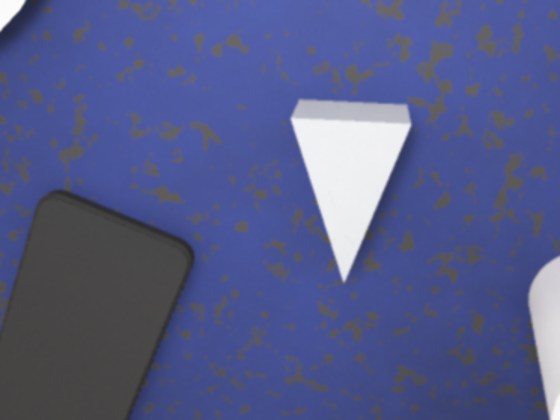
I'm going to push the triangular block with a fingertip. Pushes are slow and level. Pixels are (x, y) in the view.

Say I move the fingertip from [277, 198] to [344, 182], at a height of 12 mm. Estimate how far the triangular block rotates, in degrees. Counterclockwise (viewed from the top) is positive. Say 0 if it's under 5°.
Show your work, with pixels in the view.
In the view, it goes mostly right.
The center of mass is at [349, 166].
The push's line passes below the center of mass.
Pushing right, below the center of mass, turns it counterclockwise.
Answer: 23
